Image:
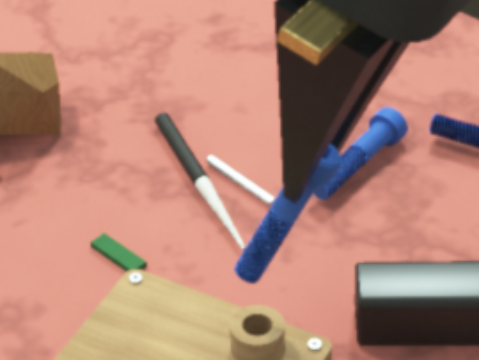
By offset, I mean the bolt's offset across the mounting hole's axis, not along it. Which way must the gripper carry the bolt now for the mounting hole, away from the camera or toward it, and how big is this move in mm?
Toward the camera, 2.2 mm.

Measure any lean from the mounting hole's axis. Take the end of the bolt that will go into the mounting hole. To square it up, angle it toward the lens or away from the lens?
Away from the lens

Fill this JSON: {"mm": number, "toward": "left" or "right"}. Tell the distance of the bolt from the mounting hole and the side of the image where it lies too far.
{"mm": 3.1, "toward": "left"}

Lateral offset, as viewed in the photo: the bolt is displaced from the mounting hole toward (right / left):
Left

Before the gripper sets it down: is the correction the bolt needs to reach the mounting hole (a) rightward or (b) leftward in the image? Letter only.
a

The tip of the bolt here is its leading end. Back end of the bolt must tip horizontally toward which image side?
Left
